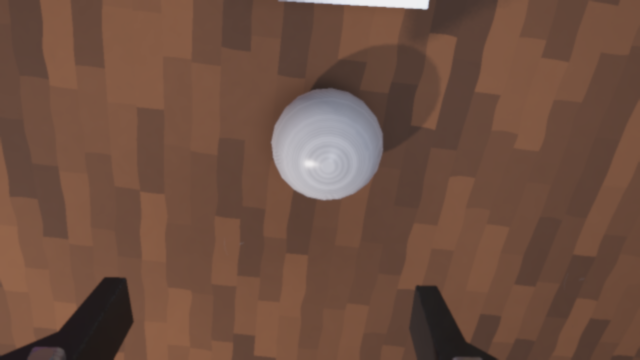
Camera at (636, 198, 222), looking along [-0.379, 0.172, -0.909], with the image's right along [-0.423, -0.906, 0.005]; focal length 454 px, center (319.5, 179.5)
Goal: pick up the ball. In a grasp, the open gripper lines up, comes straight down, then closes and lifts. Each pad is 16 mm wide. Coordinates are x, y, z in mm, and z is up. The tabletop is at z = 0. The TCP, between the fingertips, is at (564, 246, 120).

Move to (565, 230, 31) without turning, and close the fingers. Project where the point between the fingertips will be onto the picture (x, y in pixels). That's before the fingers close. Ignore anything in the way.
(319, 160)

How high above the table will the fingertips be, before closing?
31 mm

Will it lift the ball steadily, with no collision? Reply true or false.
true
